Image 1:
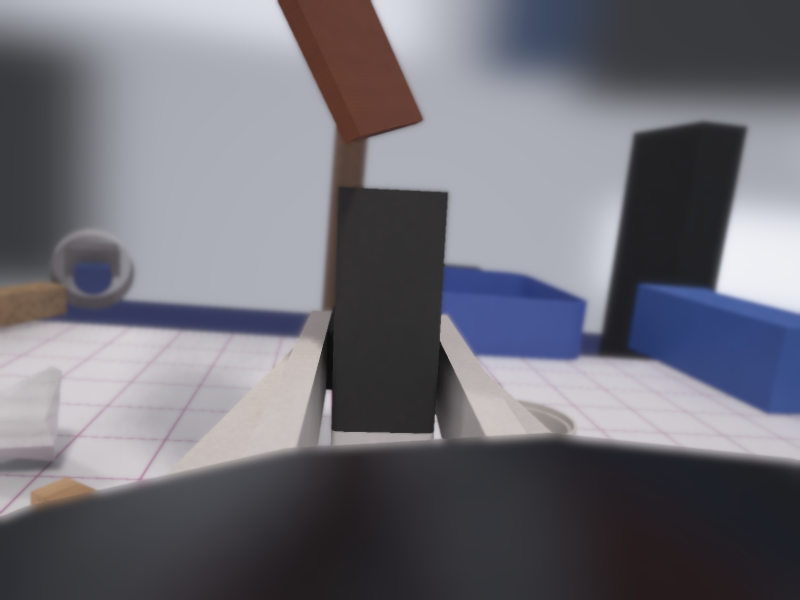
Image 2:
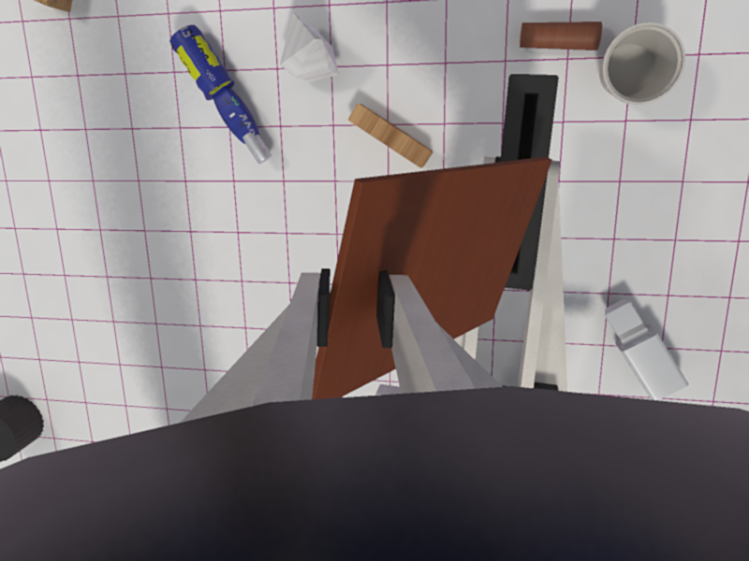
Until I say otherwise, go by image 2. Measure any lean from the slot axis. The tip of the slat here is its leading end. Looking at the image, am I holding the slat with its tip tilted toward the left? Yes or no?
No
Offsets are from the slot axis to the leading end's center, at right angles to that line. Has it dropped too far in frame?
Yes
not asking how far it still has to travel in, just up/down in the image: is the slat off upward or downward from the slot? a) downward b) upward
a
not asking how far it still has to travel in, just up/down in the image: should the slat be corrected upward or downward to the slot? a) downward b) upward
b
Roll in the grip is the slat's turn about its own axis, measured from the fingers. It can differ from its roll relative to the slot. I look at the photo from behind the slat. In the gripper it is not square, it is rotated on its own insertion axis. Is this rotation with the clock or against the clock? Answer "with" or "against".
with
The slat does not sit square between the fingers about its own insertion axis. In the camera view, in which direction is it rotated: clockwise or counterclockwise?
Clockwise
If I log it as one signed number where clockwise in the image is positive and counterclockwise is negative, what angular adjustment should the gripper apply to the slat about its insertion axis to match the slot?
-15°
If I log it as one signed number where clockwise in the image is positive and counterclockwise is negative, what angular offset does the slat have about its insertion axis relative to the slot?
15°
